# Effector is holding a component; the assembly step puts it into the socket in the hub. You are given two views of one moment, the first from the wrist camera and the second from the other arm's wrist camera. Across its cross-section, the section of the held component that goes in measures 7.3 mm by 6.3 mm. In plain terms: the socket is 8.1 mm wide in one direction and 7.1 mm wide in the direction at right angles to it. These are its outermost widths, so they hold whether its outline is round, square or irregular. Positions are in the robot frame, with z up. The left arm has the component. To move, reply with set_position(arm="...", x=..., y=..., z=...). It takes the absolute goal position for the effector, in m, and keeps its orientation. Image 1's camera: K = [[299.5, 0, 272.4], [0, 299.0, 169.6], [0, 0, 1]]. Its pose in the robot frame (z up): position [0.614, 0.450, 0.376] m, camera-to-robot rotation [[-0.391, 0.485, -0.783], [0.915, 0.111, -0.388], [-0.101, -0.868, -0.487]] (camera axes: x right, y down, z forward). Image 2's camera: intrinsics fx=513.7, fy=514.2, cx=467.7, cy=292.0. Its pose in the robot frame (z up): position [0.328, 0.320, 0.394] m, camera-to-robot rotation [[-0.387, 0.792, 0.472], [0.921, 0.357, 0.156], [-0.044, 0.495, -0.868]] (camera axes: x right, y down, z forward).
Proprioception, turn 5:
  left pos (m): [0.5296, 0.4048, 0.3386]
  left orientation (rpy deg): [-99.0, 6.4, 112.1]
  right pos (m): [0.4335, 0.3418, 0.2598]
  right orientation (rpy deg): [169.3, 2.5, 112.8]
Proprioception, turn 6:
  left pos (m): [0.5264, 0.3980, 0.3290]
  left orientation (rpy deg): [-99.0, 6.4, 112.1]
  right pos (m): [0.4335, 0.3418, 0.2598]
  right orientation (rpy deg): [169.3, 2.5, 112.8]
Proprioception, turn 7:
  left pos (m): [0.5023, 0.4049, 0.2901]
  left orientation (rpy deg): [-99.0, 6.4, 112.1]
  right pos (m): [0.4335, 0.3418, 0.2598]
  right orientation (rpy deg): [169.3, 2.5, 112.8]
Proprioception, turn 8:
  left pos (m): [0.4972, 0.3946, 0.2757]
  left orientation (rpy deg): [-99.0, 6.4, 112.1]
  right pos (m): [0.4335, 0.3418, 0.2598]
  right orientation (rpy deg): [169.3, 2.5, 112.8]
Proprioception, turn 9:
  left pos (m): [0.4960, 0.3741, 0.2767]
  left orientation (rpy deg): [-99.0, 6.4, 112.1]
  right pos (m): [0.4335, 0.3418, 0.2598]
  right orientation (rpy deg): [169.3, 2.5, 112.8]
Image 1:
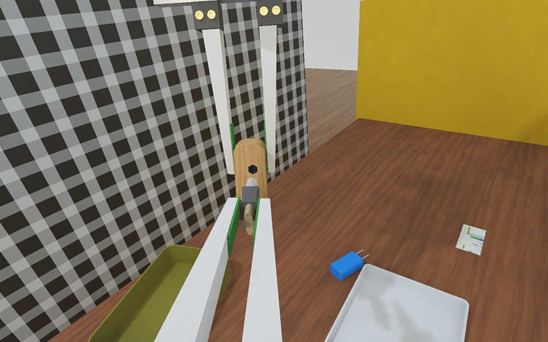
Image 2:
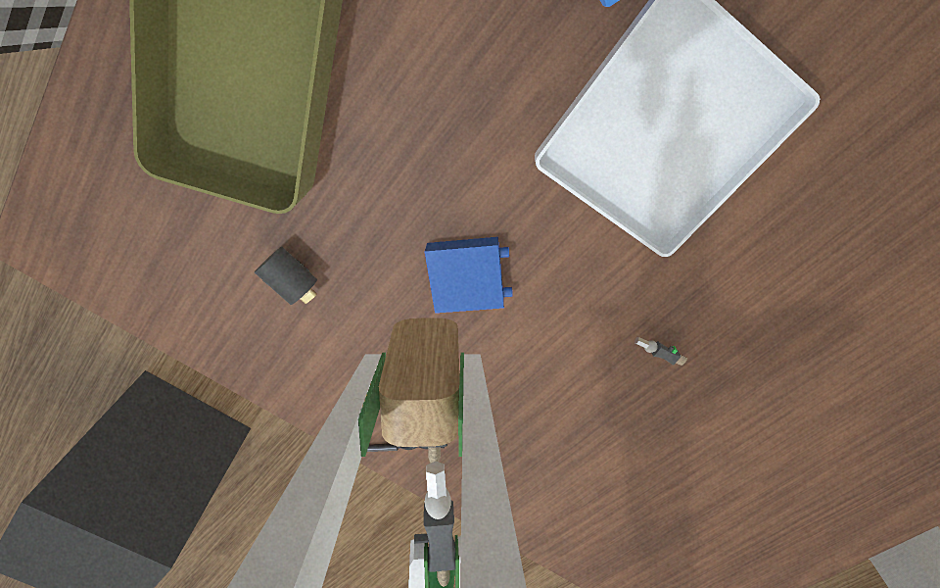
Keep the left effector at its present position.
set_position(arm="left", x=0.4960, y=0.3741, z=0.2767)

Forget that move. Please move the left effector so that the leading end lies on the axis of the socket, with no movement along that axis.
set_position(arm="left", x=0.4965, y=0.3729, z=0.2767)
